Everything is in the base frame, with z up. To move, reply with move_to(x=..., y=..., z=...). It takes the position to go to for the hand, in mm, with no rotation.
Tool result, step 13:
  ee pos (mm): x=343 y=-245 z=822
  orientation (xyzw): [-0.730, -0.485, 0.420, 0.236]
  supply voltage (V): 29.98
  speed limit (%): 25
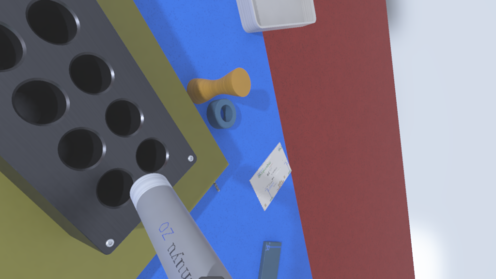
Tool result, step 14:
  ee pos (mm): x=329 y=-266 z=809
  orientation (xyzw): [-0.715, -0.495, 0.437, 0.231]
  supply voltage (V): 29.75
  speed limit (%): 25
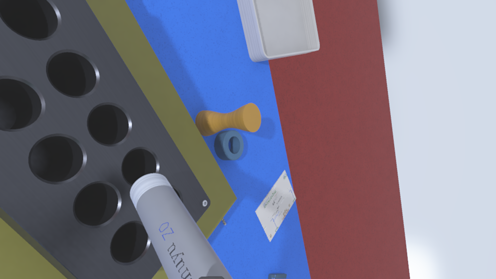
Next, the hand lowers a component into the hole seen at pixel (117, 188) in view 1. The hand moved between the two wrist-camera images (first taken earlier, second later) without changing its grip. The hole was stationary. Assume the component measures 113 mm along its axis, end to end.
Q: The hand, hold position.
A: move_to(x=329, y=-266, z=809)
